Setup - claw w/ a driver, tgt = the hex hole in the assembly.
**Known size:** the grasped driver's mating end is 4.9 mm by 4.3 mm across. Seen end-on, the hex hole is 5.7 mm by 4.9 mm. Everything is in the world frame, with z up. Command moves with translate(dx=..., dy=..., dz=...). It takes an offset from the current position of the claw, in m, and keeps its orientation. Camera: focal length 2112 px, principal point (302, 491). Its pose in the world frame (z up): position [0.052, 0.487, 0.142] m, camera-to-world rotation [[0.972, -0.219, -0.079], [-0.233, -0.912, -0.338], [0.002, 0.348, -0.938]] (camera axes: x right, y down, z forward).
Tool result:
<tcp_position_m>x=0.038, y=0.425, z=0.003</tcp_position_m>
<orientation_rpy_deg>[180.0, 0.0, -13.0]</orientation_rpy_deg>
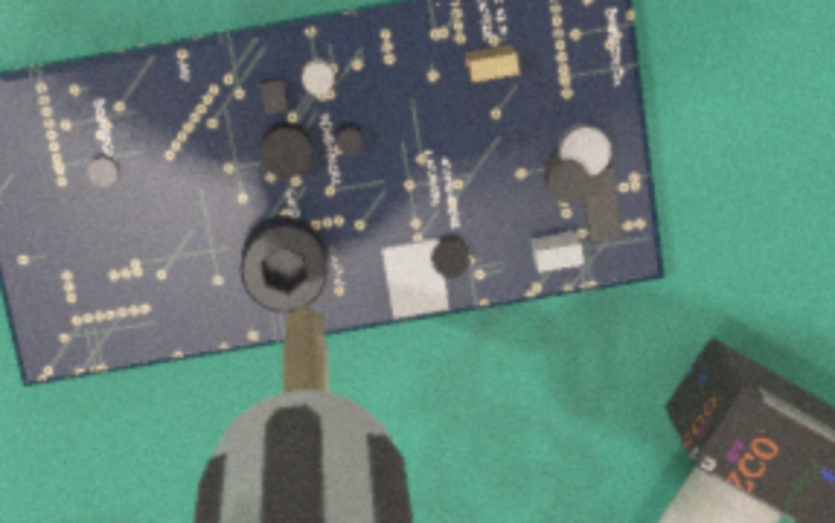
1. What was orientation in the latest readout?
[180.0, 0.0, -13.0]
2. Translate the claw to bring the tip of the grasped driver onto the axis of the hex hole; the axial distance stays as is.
translate(dx=-0.002, dy=0.002, dz=0.000)
